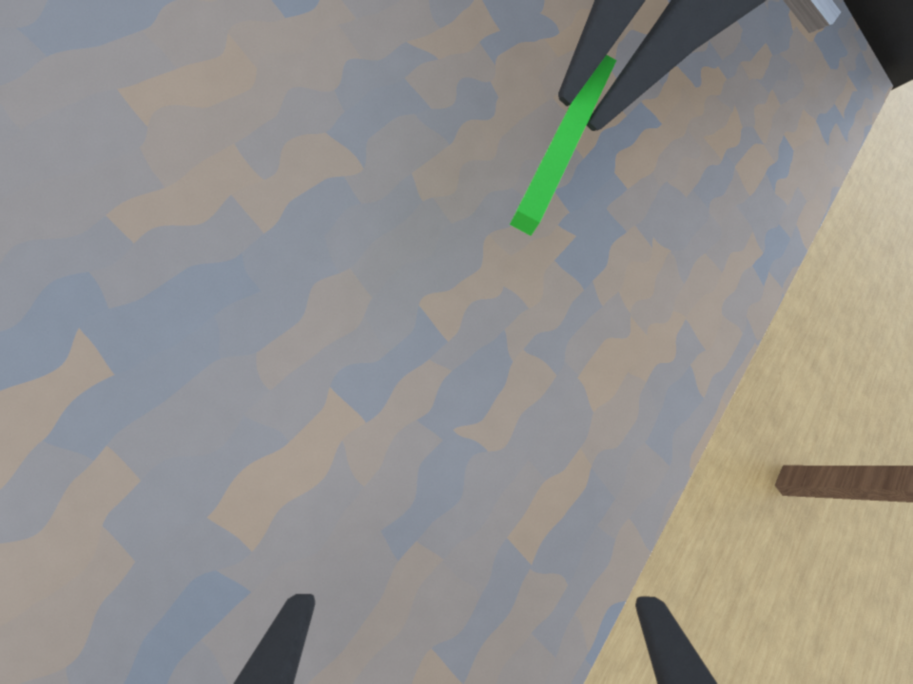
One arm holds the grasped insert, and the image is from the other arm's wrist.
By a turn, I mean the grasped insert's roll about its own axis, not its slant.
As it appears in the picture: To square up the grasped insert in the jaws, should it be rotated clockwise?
yes
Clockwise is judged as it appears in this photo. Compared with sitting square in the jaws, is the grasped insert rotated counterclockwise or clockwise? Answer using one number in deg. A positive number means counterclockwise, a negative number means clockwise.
17
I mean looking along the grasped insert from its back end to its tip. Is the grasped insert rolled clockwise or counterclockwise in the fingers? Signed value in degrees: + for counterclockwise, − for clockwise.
-17
